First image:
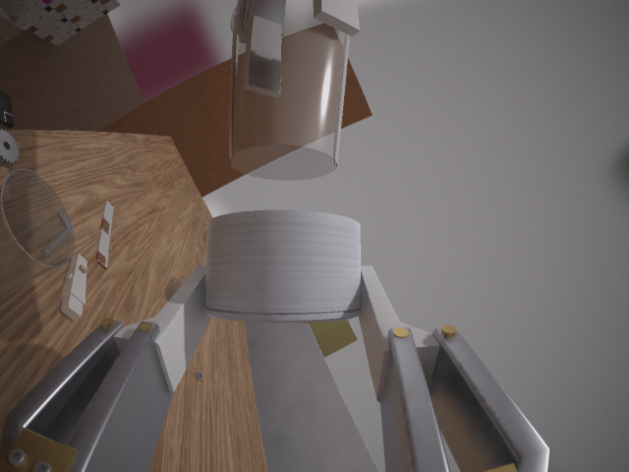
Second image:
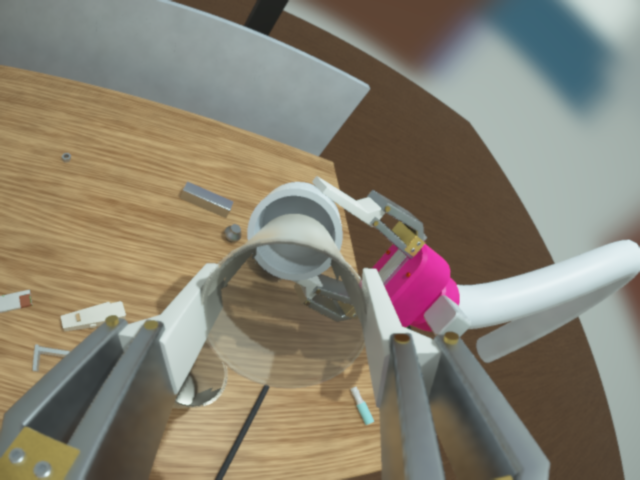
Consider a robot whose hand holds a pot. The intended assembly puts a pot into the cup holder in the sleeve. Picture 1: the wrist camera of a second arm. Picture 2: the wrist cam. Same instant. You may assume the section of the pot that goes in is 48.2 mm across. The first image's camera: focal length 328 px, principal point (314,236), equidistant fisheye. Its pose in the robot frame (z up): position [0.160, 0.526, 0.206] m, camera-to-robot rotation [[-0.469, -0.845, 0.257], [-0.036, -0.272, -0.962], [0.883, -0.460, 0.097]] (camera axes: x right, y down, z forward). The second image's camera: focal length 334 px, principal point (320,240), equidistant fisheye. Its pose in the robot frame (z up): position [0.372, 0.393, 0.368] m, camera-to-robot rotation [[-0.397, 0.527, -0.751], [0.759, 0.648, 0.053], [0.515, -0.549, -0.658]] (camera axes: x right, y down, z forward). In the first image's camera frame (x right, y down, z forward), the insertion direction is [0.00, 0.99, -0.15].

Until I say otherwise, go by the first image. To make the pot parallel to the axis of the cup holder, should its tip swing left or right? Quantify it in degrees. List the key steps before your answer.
Tip at (283,165)
50 mm back along its center line: (288,73)
If it were straight, that would be at (286,75)
The difference has a component of 1.6 px right
At about 1.99 px/mm, that's 1.6 / 1.99 = 0.8 mm
Its tail end leans asin(0.8 / 50) = 1° that way, so its tip points left
=> Right, 1°

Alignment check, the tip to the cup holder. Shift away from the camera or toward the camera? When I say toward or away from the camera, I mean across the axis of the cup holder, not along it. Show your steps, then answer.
The first image: tip at (283,165), cup holder at (283,227)
The second image: tip at (294,252), cup holder at (294,236)
Let g be the gap along the axis, d the offset away from the first image's camera, and s the offset to the right in the first image
s ≈ -0.9 mm
In the first image it looks 27.7 mm out along the axis: 0.98 g - 0.18 d = 27.7
In the second image it looks 2.9 mm across the axis (right is positive): -0.97 d + 0.25 s = 2.9
Solving: g = 27.7 mm, d = -3.2 mm
=> Away

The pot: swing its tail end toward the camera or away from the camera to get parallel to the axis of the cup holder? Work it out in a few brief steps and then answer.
Tip at (283,165)
50 mm back along its center line: (288,73)
If it were straight, that would be at (286,75)
The difference has a component of 1.9 px toward the camera
At about 1.15 px/mm, that's 1.9 / 1.15 = 1.7 mm
Its tail end leans asin(1.7 / 50) = 2° that way, so its tip points away from the camera
=> Away
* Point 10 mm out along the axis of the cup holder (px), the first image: (284,204)
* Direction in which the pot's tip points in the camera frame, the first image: [-0.02, 0.99, -0.12]
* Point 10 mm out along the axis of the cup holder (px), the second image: (293,240)
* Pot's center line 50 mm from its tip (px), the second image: (289,286)
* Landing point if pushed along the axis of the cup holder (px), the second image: (297,239)
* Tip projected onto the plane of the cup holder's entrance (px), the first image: (281,225)

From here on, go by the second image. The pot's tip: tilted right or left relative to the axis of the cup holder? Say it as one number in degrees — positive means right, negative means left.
-2

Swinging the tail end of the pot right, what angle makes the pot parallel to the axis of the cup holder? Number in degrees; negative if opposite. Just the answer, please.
-2
